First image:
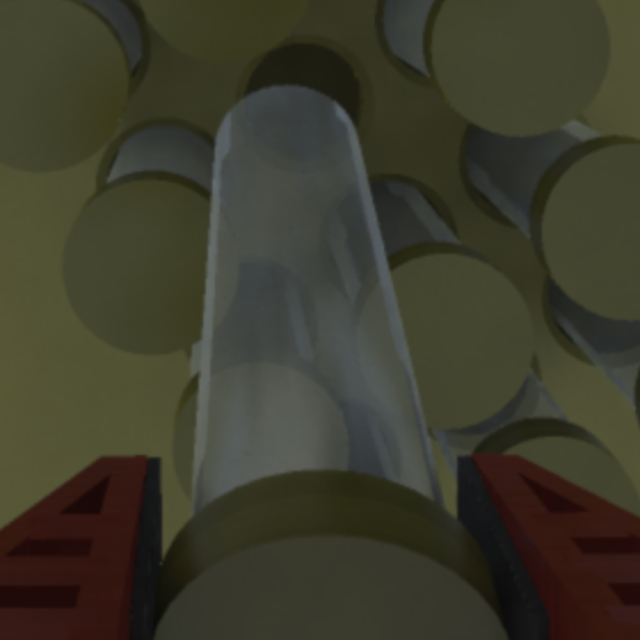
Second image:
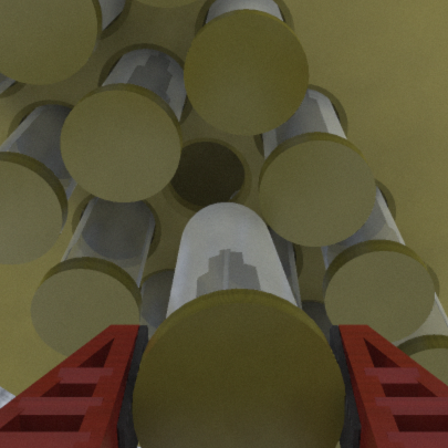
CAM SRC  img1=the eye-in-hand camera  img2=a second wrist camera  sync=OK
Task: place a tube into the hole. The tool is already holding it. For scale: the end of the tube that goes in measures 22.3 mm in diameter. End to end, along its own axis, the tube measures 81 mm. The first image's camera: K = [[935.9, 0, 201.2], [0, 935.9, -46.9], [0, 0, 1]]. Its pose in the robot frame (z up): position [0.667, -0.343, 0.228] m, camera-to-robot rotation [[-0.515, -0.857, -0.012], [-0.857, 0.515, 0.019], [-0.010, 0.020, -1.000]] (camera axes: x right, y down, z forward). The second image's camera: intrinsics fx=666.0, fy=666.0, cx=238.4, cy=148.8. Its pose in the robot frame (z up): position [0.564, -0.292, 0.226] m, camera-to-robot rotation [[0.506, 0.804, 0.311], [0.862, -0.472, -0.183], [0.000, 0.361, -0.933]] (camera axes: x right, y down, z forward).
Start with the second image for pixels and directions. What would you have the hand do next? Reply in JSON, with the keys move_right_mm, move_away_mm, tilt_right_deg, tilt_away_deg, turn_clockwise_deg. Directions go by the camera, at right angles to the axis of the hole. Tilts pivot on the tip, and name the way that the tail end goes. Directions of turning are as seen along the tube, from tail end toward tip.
{"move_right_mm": -6.8, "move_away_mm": 0.3, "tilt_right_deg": -1, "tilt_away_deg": 15, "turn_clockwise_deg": 0}
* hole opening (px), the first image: (304, 103)
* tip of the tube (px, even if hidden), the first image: (286, 147)
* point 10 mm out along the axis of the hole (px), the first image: (310, 113)
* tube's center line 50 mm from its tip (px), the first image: (305, 375)
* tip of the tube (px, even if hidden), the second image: (226, 246)
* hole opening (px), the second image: (205, 180)
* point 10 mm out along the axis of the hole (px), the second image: (204, 195)
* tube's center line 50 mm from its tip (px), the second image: (232, 318)
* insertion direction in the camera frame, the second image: [0.00, -0.36, 0.93]
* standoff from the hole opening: 39 mm
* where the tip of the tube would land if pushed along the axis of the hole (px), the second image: (228, 181)
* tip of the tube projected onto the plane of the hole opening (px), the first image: (270, 103)
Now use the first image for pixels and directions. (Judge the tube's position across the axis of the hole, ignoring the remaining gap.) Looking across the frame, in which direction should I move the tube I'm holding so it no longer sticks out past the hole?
To the right.
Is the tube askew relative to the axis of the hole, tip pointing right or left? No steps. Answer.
right
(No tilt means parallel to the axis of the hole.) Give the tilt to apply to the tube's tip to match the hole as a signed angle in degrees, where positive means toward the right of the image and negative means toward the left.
-2°
